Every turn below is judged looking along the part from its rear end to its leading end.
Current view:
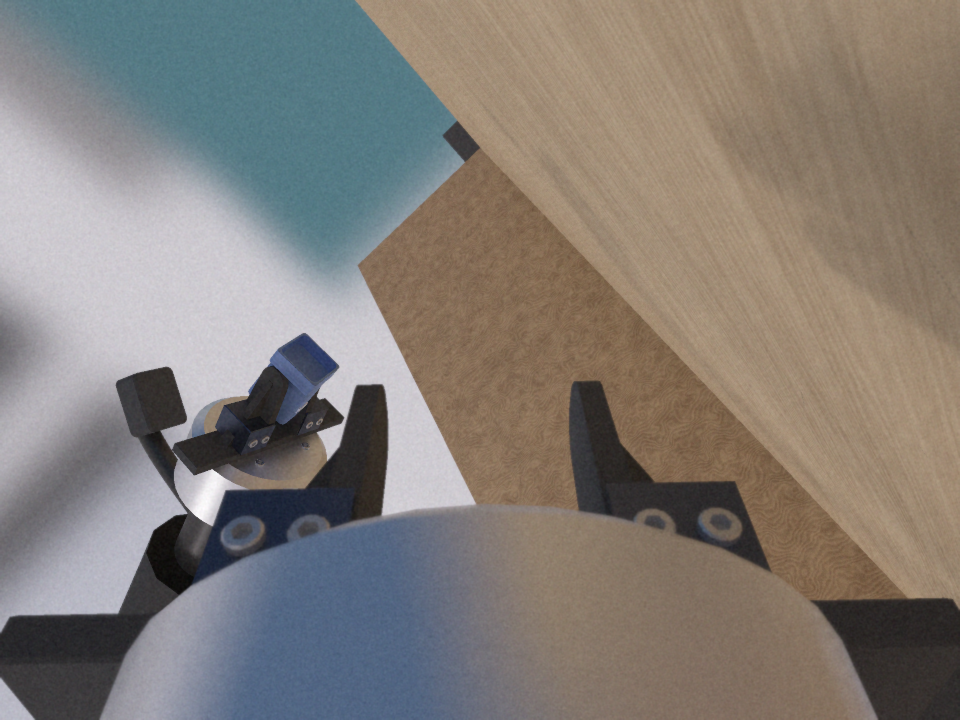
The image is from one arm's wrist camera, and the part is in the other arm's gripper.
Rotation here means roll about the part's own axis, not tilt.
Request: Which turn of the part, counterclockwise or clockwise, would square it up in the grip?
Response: counterclockwise
